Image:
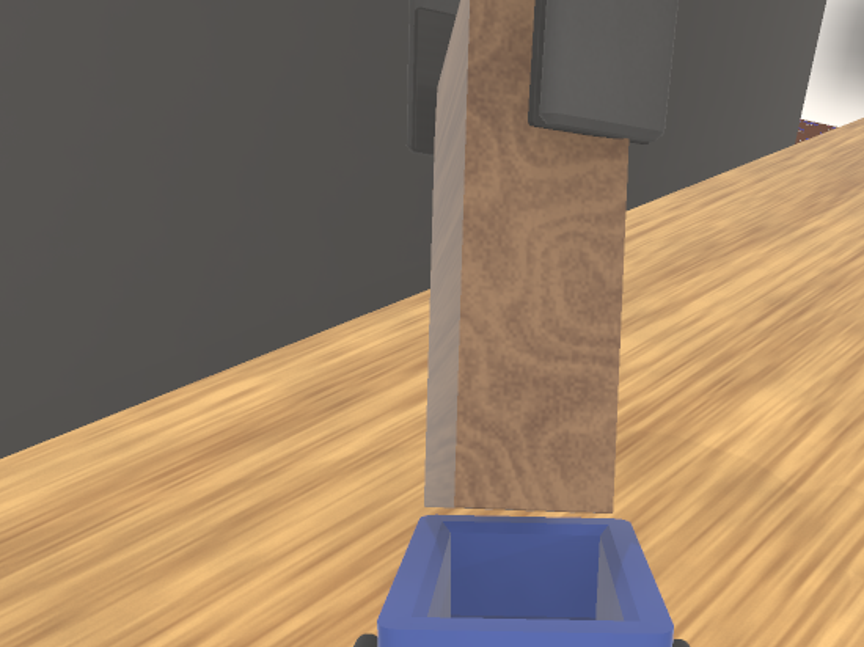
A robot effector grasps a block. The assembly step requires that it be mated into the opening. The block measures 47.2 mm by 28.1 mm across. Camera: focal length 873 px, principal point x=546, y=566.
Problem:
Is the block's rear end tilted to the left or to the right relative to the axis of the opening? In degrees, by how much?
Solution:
right, 1°

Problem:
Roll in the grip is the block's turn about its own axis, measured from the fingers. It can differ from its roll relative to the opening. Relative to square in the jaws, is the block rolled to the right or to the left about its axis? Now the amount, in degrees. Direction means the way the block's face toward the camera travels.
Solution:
left, 16°

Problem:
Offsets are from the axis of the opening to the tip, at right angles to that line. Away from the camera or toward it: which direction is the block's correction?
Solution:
Toward the camera.

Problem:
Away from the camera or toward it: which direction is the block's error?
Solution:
Away from the camera.

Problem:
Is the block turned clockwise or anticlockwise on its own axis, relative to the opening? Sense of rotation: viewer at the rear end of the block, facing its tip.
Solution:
anticlockwise

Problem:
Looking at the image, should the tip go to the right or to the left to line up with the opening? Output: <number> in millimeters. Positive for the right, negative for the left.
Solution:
+3.7

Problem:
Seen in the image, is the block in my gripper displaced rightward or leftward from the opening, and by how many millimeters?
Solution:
Leftward, 3.7 mm

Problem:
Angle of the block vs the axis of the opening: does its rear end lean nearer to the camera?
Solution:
no

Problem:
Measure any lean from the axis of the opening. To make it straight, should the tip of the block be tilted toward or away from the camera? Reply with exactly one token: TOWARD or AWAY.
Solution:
AWAY

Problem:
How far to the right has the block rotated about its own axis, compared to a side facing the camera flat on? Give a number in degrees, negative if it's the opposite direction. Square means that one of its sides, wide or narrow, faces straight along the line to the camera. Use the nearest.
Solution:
+12

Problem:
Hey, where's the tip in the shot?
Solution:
x=507, y=509

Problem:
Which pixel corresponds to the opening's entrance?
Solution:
x=525, y=563

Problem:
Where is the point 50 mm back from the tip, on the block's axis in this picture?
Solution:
x=516, y=252

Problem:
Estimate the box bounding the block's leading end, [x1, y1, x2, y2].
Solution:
[423, 506, 613, 513]

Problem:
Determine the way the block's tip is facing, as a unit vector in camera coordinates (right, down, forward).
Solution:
[-0.04, 1.00, 0.06]

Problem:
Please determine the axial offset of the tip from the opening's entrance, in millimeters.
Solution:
8.1 mm

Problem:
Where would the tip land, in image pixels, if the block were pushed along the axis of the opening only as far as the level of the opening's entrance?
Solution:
x=507, y=548

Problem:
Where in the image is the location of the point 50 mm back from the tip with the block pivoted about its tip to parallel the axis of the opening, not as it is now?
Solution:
x=512, y=240

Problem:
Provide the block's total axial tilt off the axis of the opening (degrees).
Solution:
15°
